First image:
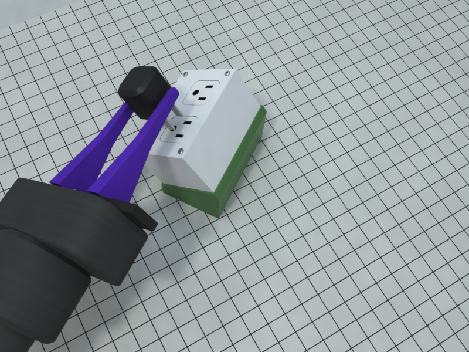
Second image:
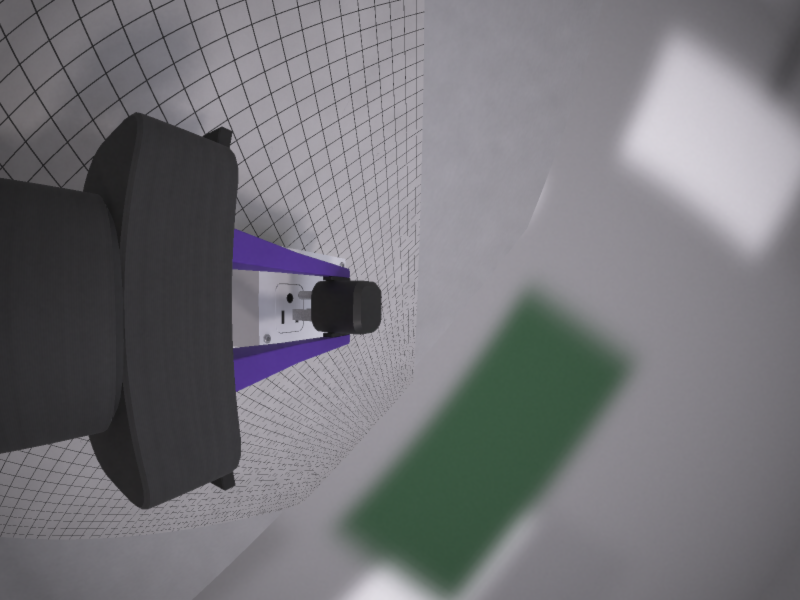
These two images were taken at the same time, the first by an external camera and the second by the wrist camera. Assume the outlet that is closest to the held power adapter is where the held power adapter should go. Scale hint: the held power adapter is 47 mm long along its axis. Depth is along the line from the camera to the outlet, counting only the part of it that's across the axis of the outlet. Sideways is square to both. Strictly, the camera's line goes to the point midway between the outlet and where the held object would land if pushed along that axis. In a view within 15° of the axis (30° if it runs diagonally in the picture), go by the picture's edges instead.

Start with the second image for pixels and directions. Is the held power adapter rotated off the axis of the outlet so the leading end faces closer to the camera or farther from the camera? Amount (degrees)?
0°

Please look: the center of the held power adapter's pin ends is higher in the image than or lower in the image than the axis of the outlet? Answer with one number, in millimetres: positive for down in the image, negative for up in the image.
-2

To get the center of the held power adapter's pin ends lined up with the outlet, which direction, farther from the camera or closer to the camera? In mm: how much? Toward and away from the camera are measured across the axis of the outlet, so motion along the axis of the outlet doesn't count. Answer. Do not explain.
0 mm

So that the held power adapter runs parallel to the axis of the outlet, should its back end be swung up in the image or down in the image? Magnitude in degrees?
1° up
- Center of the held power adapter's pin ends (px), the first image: (171, 122)
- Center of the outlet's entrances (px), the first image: (178, 128)
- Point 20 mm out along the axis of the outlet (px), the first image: (164, 111)
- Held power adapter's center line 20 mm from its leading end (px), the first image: (156, 104)
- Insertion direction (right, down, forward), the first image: [0.46, 0.57, 0.68]
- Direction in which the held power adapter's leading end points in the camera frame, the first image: [0.45, 0.57, 0.69]
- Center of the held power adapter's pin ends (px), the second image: (300, 305)
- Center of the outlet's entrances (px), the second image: (290, 308)
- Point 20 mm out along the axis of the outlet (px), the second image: (316, 308)
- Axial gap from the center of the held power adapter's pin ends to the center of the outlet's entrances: 8 mm
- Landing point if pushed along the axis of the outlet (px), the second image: (290, 305)
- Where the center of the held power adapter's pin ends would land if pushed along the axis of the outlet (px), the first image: (177, 128)
